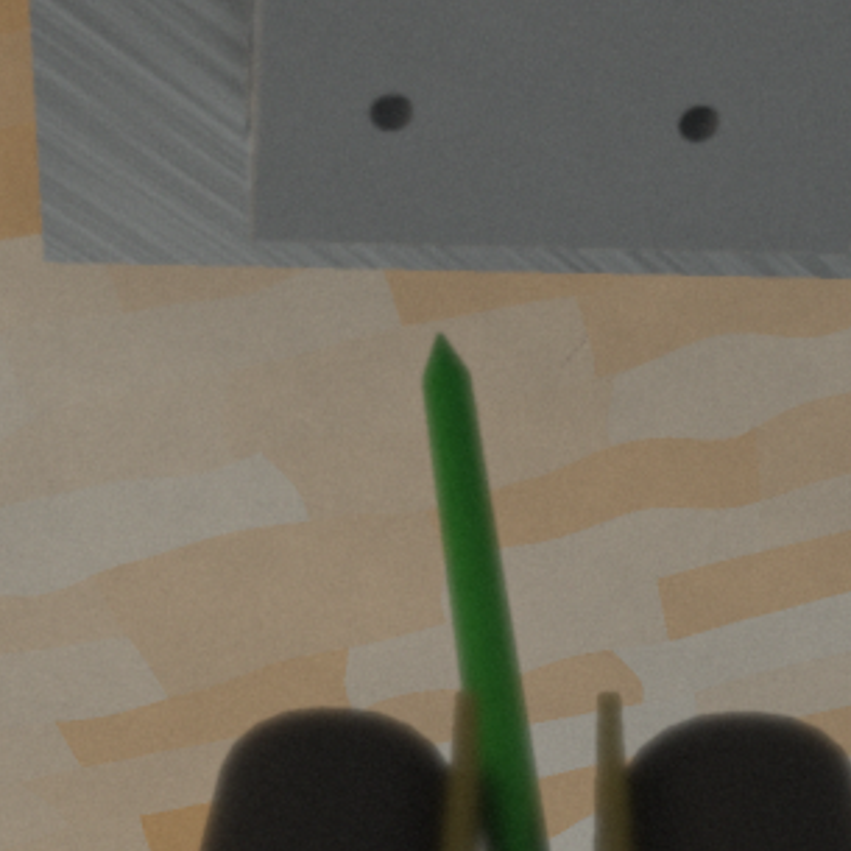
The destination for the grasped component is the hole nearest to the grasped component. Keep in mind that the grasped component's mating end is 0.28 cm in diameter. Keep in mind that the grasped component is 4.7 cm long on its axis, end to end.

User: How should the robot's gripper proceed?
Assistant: Move the grasped component 0.9 mm left and 1.6 mm to the far side. Then slide it straight in.
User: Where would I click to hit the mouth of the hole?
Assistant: x=391, y=112
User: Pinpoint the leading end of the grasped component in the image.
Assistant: x=439, y=335
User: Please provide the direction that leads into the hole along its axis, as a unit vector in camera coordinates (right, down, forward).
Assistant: [-0.13, -0.64, 0.76]
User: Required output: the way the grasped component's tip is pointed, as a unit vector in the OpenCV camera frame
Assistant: [-0.12, -0.61, 0.78]
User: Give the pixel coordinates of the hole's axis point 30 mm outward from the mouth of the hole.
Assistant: x=431, y=378
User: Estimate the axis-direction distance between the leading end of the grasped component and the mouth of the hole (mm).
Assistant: 28.1 mm
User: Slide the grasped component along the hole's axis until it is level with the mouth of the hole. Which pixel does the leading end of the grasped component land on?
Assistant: x=401, y=92
